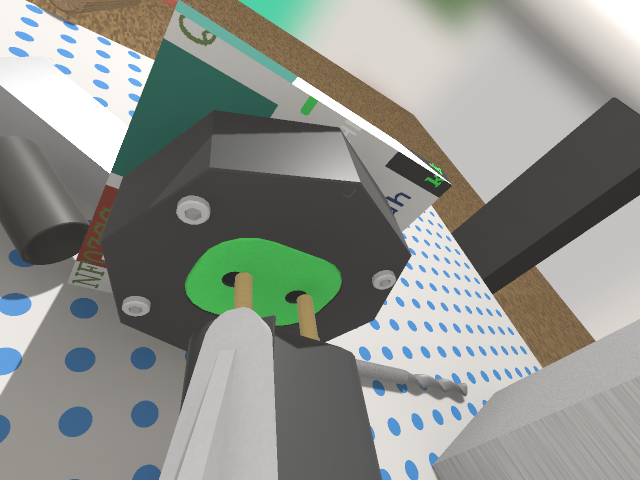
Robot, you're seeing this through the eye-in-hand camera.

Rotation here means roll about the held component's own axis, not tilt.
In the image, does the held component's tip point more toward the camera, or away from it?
away

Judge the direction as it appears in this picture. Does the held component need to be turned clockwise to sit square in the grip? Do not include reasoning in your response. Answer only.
yes
